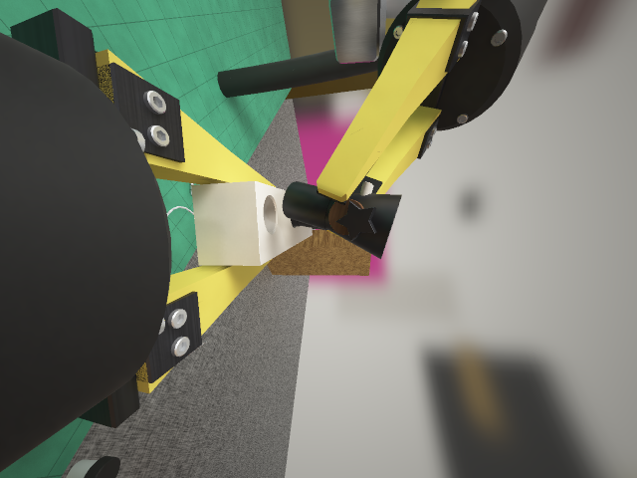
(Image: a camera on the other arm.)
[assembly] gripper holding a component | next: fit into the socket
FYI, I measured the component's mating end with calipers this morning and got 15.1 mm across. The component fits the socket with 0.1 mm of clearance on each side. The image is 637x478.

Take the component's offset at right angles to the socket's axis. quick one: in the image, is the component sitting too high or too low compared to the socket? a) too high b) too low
a
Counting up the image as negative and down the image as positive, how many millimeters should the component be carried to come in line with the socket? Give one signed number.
+6 mm
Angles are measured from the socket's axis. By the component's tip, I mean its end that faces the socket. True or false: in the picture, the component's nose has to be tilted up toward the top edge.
False
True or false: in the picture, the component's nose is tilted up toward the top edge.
True
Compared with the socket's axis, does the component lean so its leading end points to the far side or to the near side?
far side
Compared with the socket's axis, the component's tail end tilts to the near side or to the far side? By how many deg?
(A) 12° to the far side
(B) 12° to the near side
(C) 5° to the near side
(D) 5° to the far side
B
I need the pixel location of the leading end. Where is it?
(292, 199)
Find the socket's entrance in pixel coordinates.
(271, 214)
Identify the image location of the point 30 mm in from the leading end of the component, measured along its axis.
(364, 220)
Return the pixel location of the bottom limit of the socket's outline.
(272, 232)
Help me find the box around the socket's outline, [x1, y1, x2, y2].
[264, 196, 277, 232]
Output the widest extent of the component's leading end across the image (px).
36 px
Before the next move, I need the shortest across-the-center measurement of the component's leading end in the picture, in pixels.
16 px
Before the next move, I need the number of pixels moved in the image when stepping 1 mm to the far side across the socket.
0.9
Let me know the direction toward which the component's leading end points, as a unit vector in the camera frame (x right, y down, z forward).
[-0.90, -0.30, 0.32]
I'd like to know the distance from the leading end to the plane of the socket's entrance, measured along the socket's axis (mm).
11 mm
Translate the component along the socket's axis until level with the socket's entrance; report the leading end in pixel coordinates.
(267, 200)
